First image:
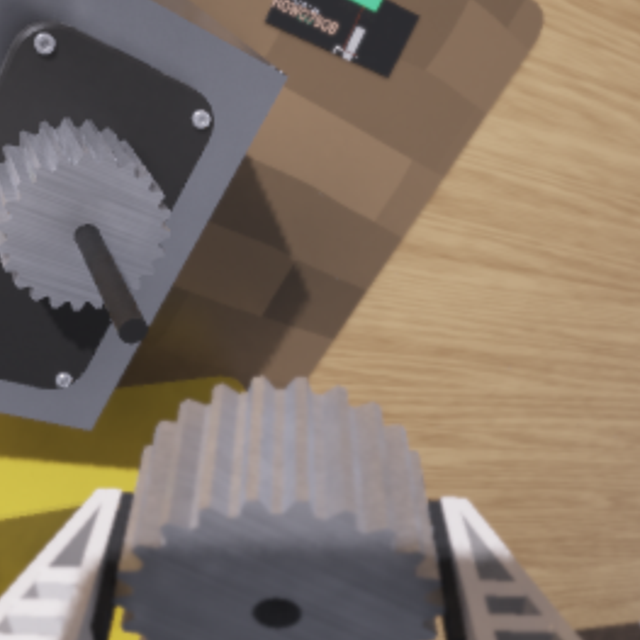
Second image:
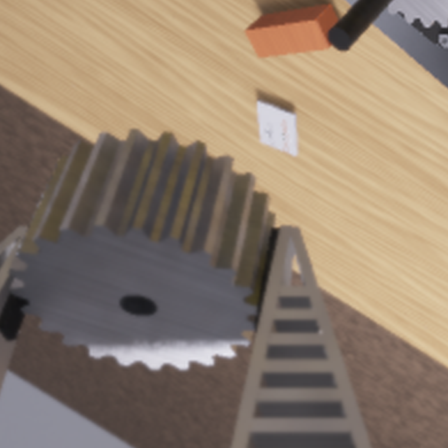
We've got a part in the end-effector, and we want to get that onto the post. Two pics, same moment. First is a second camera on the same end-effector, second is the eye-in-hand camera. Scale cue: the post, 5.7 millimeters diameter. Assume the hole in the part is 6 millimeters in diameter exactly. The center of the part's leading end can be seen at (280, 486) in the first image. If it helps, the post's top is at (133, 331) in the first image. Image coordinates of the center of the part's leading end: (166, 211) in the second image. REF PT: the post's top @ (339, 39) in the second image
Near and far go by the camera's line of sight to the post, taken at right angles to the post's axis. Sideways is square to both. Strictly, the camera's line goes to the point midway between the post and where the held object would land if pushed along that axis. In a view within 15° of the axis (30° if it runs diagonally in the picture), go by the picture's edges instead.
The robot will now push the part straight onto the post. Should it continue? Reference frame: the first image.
No. Tilt the part's tail end 23° to the right and 9° away from the viewer, pivoting on its leading end. Move the part 9 mm to the left and 4 mm away from the viewer. Then guide it straight on.
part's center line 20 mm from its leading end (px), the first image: (277, 607)
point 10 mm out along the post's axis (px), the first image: (148, 361)
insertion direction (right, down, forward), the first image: [-0.37, -0.57, 0.74]
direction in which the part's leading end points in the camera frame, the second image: [0.00, -0.76, 0.65]
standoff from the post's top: 52 mm
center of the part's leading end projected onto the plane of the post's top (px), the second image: (311, 56)
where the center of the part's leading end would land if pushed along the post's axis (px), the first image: (169, 294)
